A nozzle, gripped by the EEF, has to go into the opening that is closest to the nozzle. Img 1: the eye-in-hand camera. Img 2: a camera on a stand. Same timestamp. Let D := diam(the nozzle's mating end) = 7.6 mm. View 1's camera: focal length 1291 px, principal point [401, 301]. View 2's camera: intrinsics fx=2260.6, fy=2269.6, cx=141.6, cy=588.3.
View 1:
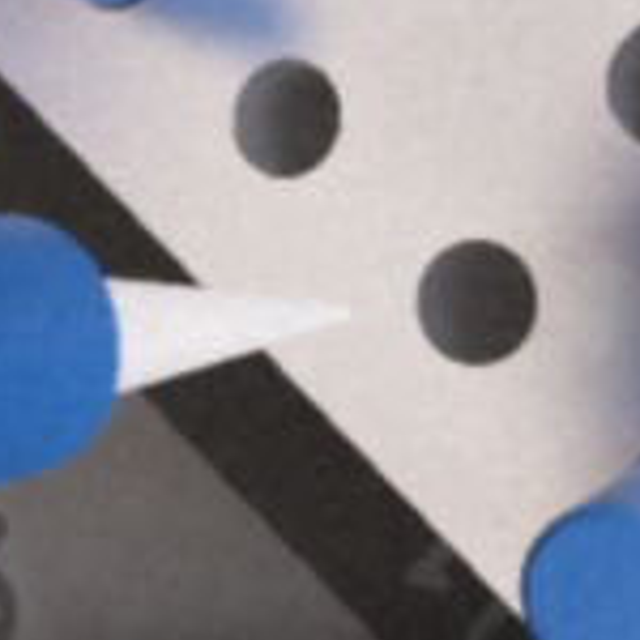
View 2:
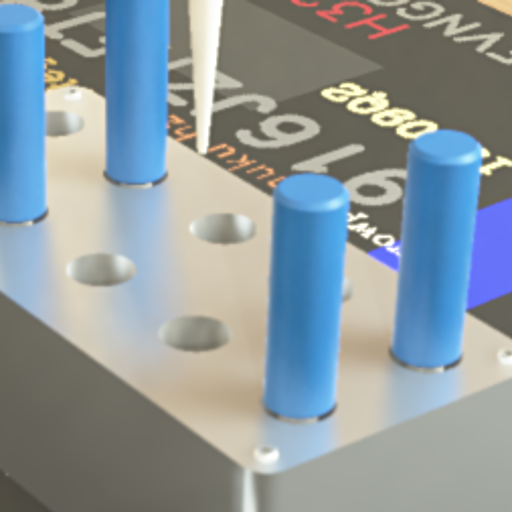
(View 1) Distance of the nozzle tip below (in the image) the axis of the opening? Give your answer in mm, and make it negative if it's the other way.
0.8
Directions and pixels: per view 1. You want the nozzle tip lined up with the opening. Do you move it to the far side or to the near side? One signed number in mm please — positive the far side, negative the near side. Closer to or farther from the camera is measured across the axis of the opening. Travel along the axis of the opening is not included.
0.4
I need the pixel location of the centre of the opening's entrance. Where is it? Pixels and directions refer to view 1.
[475, 302]
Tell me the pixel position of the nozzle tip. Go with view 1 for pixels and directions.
[342, 311]
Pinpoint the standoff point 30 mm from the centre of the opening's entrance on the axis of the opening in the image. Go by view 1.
[375, 302]
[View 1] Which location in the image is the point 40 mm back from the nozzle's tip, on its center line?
[46, 342]
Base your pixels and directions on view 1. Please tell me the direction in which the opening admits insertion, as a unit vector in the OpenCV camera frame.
[0.35, 0.00, 0.94]
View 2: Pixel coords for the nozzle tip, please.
[202, 151]
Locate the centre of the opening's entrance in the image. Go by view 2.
[195, 333]
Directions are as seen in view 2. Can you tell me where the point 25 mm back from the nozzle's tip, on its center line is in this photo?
[204, 23]
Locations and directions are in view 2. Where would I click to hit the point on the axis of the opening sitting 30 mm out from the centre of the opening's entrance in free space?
[199, 192]
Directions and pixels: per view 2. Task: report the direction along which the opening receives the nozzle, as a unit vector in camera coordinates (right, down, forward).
[-0.01, 0.81, 0.59]
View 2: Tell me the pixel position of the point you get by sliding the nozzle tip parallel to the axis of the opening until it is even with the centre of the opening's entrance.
[196, 335]
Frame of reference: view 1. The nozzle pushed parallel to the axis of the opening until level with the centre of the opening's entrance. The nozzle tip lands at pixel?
[479, 309]
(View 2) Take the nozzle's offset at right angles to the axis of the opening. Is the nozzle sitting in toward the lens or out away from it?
in
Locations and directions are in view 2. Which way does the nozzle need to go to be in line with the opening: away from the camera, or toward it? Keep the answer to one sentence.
It needs to go away from the camera.
